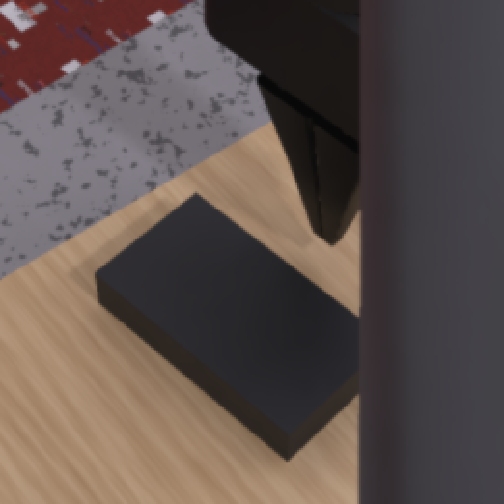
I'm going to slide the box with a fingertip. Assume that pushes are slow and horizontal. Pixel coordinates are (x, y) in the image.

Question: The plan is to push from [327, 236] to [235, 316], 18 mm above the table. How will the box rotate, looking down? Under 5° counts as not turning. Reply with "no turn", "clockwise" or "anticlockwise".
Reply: no turn
